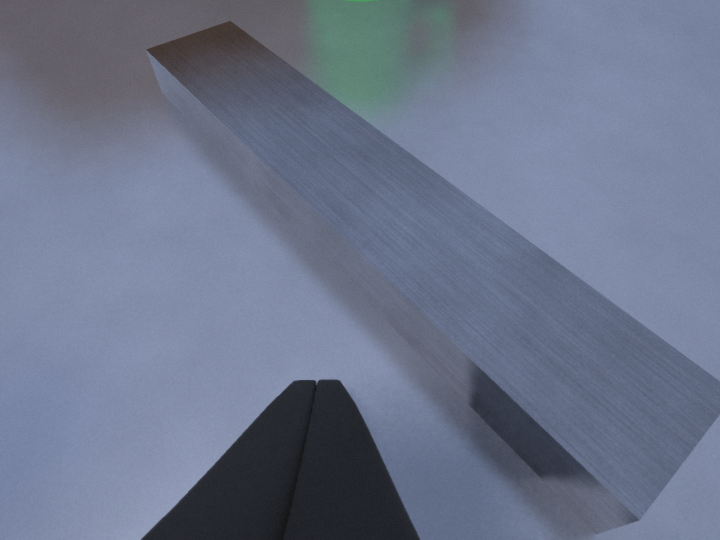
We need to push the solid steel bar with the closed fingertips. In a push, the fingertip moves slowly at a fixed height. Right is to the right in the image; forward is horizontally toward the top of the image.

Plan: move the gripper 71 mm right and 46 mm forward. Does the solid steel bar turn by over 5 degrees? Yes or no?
Yes

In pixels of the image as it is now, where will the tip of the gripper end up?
(542, 253)

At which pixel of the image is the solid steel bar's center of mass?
(352, 192)

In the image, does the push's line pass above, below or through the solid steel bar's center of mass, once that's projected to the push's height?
Below it

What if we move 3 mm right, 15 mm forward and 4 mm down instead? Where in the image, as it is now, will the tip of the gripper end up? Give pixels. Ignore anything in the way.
(331, 344)

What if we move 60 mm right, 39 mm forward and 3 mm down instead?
(511, 274)

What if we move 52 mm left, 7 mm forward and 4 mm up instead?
(124, 357)

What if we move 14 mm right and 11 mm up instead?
(371, 369)
